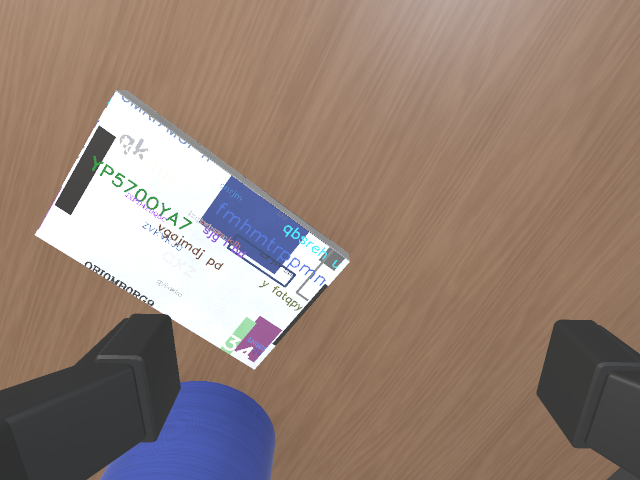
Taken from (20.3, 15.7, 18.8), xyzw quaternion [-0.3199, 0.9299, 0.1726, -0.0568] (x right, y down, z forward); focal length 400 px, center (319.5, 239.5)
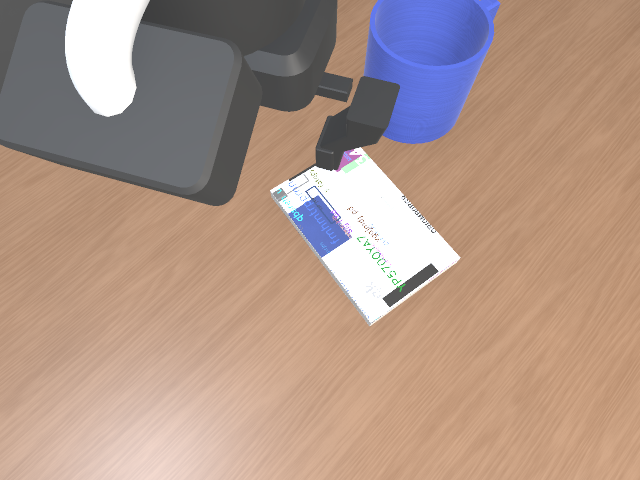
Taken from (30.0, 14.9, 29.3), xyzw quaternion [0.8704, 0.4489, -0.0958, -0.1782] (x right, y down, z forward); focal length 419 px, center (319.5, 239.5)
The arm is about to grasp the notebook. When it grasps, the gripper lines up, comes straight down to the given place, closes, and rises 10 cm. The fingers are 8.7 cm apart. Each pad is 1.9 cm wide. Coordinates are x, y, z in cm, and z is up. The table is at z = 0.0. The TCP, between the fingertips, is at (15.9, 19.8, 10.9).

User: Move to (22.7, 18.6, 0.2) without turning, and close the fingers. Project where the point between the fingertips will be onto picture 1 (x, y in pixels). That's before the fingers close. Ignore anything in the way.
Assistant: (238, 107)

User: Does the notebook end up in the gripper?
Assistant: No

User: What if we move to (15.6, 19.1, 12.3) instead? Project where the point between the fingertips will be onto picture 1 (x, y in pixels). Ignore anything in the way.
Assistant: (401, 381)

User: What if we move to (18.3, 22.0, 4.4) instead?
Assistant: (262, 255)
